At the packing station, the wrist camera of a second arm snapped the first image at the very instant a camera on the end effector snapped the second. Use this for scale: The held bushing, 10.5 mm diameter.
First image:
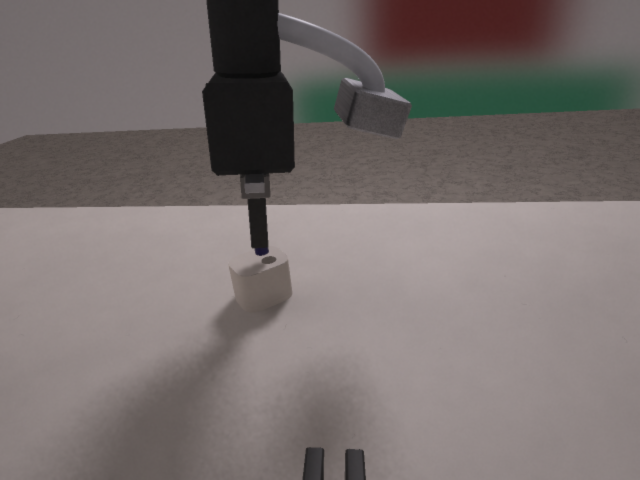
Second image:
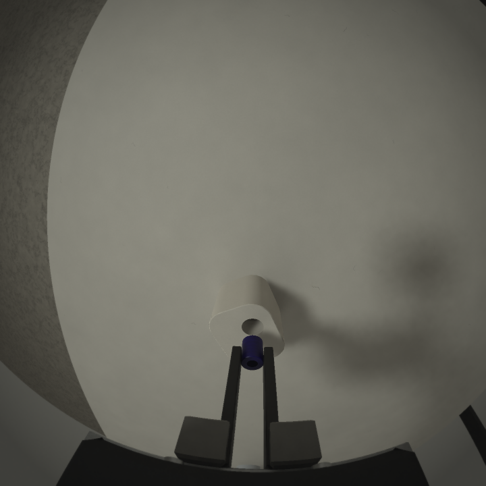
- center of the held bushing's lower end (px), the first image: (262, 252)
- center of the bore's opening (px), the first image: (268, 260)
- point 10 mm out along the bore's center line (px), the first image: (267, 248)
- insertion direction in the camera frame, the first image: [0.08, 0.88, 0.47]
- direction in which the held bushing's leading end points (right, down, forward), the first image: [0.07, 0.87, 0.49]
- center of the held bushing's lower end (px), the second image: (252, 342)
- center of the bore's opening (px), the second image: (252, 327)
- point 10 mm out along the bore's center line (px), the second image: (252, 339)
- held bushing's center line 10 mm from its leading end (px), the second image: (252, 356)
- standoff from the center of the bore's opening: 7.7 mm
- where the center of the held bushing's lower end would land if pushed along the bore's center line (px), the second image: (252, 332)
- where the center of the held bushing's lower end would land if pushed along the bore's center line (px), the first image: (263, 260)

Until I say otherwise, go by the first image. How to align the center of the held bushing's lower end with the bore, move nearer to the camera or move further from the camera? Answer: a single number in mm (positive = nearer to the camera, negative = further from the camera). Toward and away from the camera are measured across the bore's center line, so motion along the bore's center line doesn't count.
0.0

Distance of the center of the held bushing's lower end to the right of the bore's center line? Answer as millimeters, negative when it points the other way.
-4.1

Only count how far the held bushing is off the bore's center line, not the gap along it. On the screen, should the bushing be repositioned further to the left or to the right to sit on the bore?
It should be repositioned further to the right.

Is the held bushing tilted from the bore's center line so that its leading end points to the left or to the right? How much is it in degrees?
0°

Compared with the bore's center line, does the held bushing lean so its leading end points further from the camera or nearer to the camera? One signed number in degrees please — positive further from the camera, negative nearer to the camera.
1
